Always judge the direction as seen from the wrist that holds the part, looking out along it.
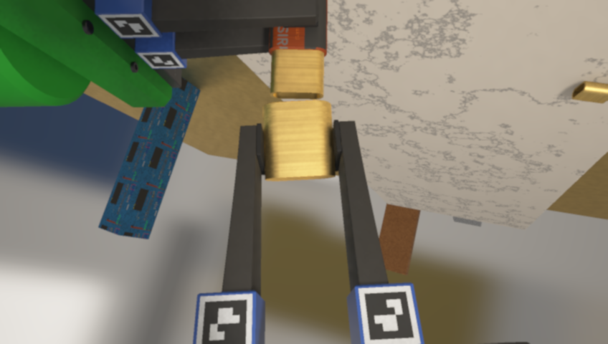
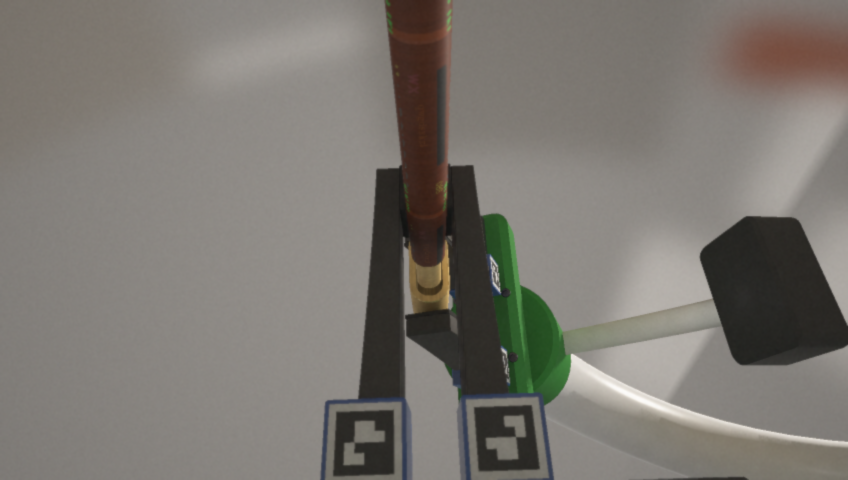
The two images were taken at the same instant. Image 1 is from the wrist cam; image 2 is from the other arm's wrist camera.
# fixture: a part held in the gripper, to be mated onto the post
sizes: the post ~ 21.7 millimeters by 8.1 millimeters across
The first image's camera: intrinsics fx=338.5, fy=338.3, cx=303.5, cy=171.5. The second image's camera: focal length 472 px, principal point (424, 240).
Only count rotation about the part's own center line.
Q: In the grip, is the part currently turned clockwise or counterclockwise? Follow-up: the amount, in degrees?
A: 0°
